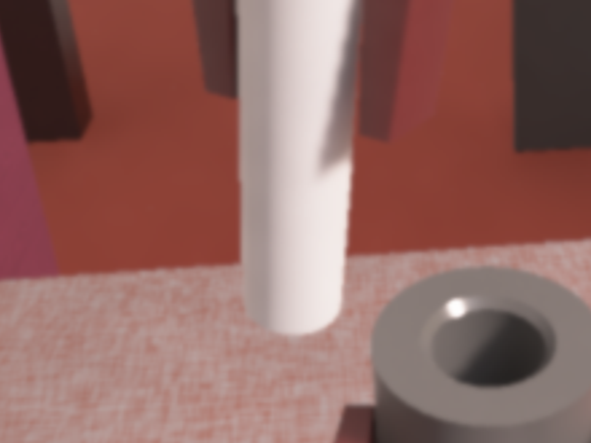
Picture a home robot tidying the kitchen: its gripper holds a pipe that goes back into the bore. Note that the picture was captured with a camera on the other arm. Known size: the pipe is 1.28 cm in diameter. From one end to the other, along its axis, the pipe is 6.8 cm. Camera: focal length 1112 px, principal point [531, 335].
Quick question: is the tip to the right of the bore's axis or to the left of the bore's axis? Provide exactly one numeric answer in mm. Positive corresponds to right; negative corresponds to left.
-25.6
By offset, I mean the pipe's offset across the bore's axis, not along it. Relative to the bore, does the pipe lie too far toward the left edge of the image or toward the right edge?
It lies too far toward the left edge.
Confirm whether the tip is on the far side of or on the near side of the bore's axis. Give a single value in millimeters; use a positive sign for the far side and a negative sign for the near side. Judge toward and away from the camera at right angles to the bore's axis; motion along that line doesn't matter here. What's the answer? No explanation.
8.9
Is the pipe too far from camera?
Yes
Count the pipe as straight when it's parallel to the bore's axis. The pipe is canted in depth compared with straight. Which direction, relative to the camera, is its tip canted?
Away from the camera
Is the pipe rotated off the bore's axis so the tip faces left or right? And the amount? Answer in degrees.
7 degrees left
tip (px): [292, 299]
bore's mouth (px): [488, 339]
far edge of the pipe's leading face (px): [293, 267]
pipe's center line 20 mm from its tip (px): [295, 183]
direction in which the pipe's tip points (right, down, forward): [-0.17, 0.68, 0.71]
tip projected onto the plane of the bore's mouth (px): [293, 305]
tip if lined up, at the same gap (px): [488, 333]
